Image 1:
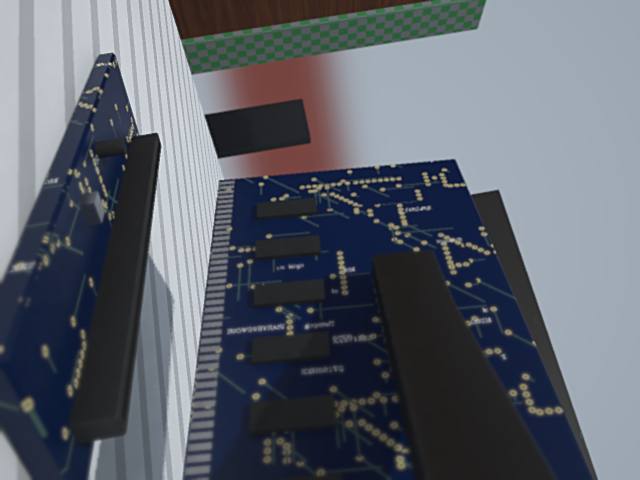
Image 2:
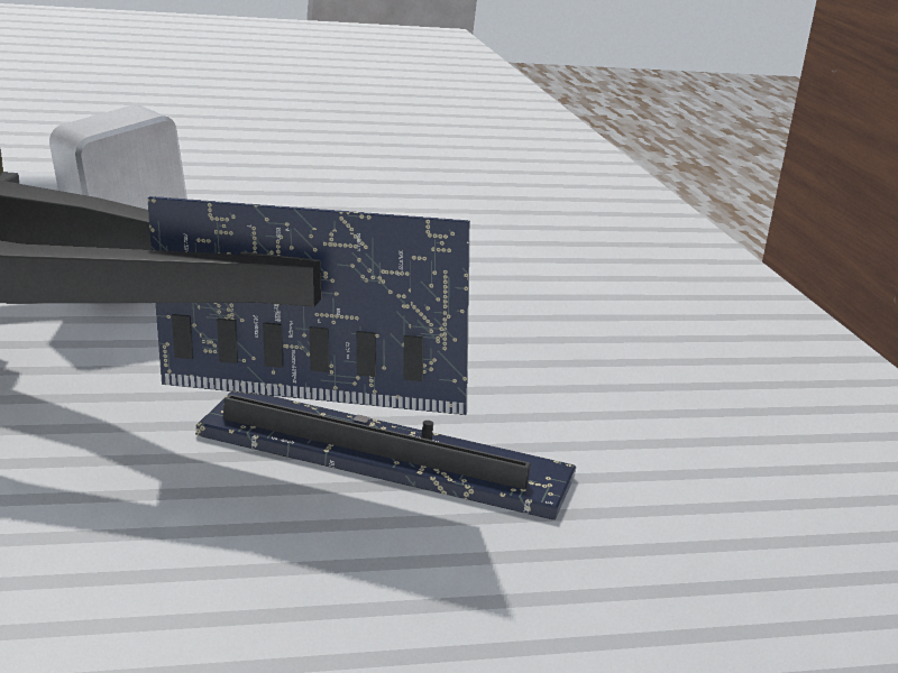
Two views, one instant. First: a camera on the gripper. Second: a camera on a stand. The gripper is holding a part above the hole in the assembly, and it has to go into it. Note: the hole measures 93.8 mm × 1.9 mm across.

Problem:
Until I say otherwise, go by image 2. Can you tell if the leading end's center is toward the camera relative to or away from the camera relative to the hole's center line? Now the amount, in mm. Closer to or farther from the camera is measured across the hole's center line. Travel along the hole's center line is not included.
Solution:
2.8 mm toward

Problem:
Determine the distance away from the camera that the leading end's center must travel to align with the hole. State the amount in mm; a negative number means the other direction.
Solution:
2.8
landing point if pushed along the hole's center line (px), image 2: [309, 428]
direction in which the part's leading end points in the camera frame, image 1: [-1.00, 0.09, 0.00]

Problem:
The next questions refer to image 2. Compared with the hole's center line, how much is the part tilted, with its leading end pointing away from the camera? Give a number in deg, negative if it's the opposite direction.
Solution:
0

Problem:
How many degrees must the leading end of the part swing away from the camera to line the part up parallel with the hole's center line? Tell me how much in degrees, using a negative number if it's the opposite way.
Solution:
0

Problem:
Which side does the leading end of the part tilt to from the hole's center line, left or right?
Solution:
right
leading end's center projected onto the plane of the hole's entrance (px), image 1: [151, 327]
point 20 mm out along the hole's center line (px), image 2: [380, 369]
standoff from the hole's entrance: 9.7 mm
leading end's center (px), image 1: [202, 318]
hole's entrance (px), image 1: [147, 239]
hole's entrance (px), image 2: [374, 429]

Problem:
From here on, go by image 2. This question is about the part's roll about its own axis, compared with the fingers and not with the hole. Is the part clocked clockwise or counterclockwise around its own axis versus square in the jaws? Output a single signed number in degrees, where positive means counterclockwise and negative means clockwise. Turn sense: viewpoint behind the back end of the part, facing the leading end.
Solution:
4
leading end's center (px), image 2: [311, 398]
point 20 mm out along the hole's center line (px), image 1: [243, 222]
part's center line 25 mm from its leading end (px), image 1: [333, 306]

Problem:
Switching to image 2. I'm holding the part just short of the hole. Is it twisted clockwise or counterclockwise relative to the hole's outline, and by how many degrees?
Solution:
Counterclockwise, 4 degrees.

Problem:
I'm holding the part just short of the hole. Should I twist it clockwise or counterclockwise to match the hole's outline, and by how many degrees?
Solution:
Clockwise, 4 degrees.
